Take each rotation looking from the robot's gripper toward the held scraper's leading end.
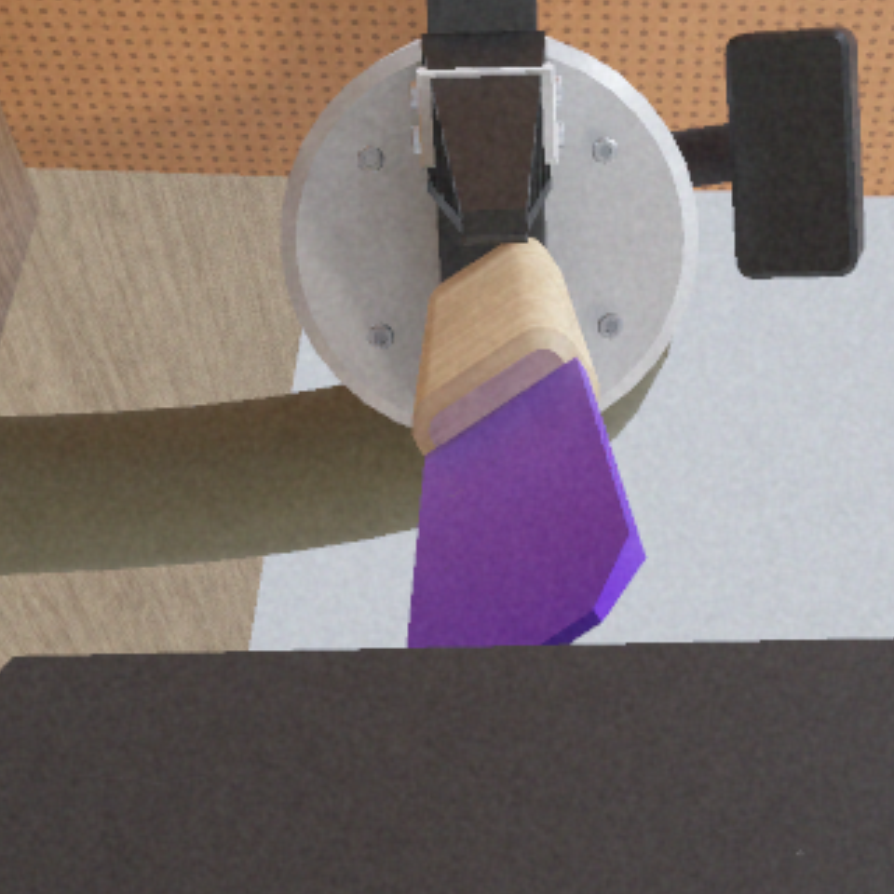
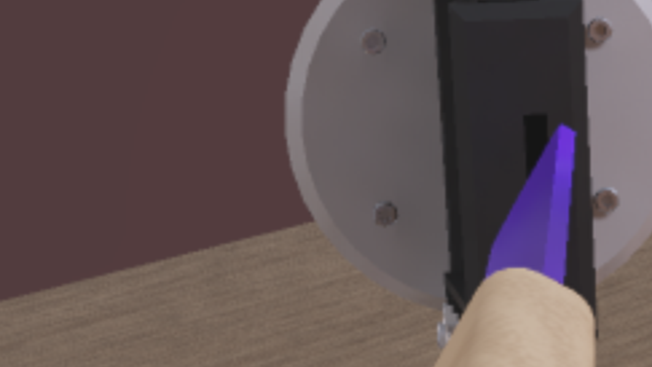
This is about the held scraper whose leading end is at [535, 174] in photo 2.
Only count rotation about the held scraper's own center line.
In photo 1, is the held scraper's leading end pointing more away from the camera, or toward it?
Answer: toward
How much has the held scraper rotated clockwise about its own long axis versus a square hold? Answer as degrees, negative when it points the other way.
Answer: 31
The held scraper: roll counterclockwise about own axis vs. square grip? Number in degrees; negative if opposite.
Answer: -31
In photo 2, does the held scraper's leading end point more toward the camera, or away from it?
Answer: away
